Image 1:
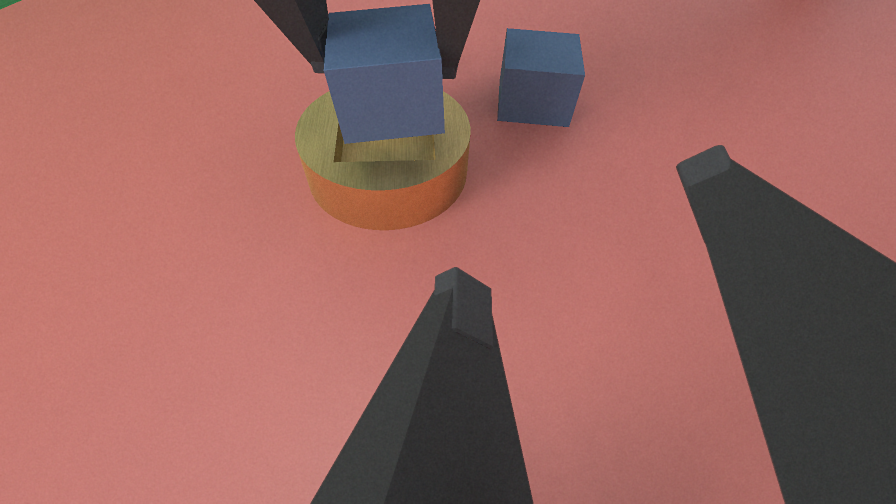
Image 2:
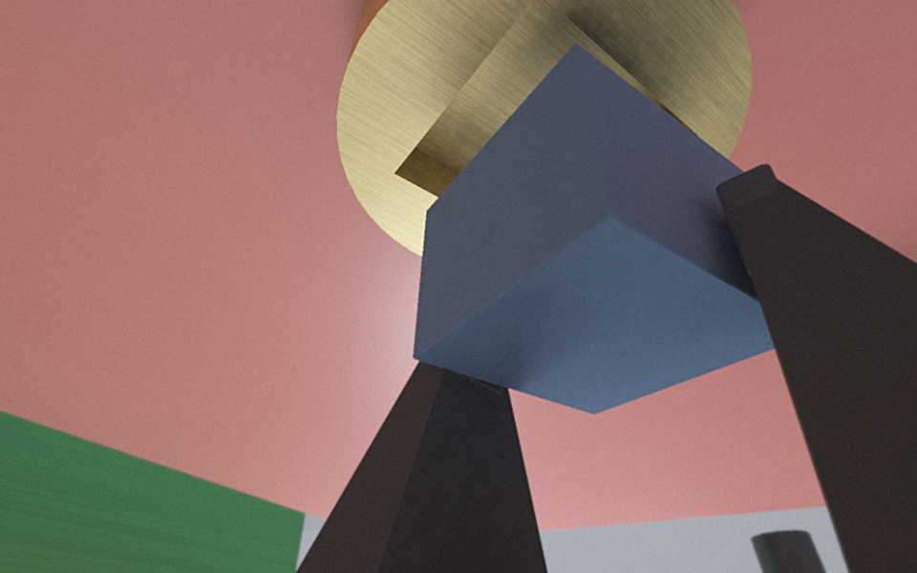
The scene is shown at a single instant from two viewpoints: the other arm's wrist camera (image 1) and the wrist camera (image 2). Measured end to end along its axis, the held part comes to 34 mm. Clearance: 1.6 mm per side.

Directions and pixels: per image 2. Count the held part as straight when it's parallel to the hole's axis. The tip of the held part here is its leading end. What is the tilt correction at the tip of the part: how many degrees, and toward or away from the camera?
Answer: 2° away from the camera

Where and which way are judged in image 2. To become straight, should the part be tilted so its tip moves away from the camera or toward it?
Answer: It should be tilted so its tip moves away from the camera.

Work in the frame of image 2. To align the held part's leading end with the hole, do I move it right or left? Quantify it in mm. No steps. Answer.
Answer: 5.5 mm left

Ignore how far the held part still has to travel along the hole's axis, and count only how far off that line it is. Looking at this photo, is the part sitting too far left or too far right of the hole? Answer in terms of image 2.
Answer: It's sitting too far right.

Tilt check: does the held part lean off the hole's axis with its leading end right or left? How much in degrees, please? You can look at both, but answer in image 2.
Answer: 3 degrees right

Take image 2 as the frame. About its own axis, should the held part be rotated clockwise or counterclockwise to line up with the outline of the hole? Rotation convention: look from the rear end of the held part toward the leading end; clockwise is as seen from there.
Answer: clockwise

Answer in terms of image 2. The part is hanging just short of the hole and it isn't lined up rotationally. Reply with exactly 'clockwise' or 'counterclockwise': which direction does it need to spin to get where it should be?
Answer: clockwise

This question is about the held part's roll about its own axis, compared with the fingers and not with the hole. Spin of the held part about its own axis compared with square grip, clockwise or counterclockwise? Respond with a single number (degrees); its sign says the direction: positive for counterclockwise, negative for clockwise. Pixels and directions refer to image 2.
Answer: +14
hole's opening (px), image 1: (385, 128)
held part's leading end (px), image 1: (392, 108)
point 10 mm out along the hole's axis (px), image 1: (383, 111)
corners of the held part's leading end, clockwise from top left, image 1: (346, 85), (434, 76), (444, 133), (344, 144)
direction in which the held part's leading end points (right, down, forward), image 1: [0.03, 0.58, 0.81]
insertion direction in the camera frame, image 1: [-0.03, 0.59, 0.81]
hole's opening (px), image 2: (540, 155)
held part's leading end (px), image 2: (575, 191)
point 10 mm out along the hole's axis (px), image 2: (545, 186)
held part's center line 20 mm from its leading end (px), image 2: (588, 273)
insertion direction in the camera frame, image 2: [0.00, -0.79, 0.61]
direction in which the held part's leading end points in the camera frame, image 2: [0.03, -0.82, 0.57]
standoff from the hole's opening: 13.7 mm
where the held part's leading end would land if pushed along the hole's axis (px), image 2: (565, 148)
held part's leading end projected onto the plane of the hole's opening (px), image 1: (394, 132)
